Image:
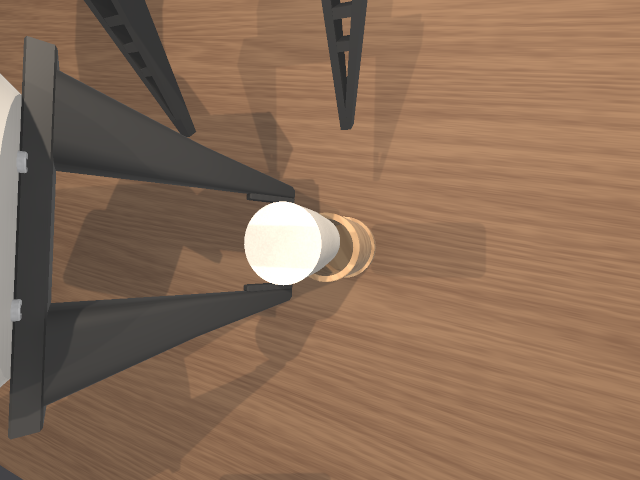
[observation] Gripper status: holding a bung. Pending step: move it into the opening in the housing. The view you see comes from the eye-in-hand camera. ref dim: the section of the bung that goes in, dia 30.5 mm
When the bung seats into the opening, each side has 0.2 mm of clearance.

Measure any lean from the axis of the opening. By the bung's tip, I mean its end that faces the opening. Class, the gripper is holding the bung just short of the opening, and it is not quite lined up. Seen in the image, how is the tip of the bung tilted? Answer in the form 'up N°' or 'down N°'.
up 2°
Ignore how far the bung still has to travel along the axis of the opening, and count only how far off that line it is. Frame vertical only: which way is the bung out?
Toward the top
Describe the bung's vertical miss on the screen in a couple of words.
Too far up
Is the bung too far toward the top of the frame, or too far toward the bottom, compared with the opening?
Too far toward the top
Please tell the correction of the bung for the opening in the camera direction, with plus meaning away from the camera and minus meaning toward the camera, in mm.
-4 mm
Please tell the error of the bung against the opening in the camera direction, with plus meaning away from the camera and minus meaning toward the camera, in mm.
+4 mm
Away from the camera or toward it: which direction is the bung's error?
Away from the camera.
